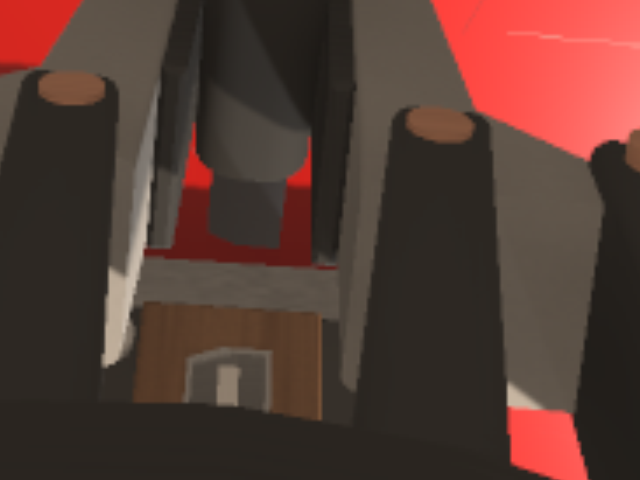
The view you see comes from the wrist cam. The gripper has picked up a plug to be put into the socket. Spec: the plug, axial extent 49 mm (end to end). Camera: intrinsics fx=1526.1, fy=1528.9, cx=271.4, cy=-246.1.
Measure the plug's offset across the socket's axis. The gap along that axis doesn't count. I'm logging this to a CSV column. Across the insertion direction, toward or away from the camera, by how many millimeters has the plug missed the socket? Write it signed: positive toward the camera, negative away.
-7.3
